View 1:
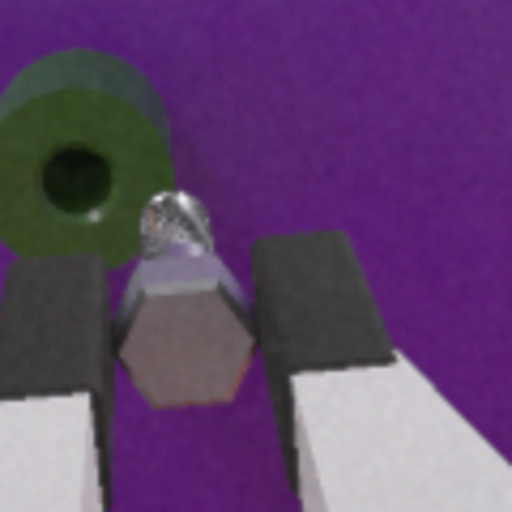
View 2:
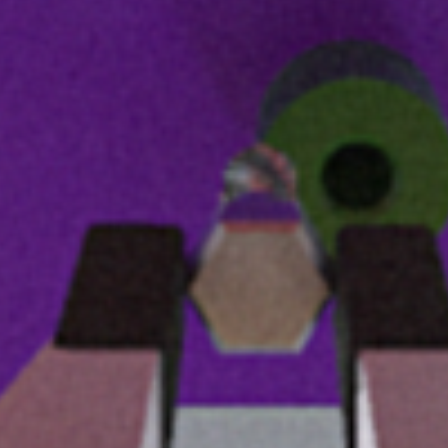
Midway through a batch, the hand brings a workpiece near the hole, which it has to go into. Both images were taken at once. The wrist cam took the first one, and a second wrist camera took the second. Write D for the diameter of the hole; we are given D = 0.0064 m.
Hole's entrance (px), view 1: [76, 183]
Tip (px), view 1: [174, 223]
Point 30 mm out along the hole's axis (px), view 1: [65, 300]
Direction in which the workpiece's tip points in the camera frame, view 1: [0.00, -0.28, 0.96]
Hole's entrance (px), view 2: [357, 178]
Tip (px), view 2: [260, 179]
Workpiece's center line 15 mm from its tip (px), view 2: [259, 233]
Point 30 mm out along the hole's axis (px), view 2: [377, 292]
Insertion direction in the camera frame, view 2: [0.00, -0.31, 0.95]
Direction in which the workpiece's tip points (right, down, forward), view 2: [0.00, -0.31, 0.95]
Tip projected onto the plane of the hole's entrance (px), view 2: [260, 154]
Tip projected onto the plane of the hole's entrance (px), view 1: [172, 196]

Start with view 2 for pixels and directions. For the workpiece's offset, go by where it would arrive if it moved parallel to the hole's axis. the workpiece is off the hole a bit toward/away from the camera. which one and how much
toward, 2.9 mm

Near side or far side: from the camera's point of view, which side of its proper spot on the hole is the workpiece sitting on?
Near side
